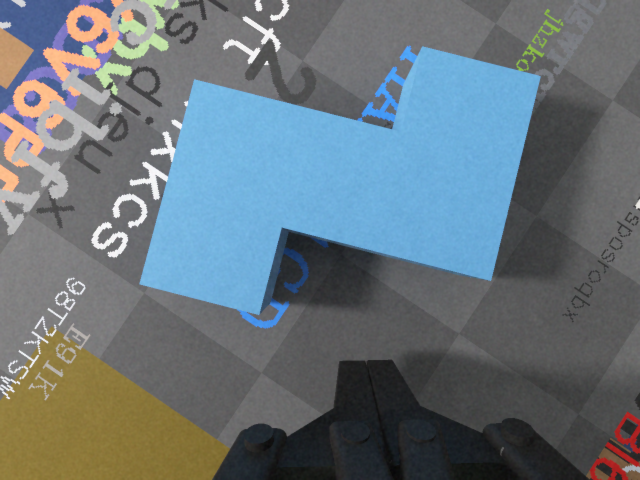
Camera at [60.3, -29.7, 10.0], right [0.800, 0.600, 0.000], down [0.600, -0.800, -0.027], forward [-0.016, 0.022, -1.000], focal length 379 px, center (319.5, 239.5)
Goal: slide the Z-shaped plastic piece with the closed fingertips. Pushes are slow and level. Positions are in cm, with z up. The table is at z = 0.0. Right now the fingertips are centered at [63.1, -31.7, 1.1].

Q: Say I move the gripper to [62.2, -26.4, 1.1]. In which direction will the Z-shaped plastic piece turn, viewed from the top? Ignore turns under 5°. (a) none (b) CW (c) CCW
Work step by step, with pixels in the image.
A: The push goes from [365, 390] to [467, 185].
In the image, it goes mostly up.
The center of mass is at [339, 186].
The push's line passes right of the center of mass.
Pushing up, right of the center of mass, turns it counterclockwise.
Answer: c
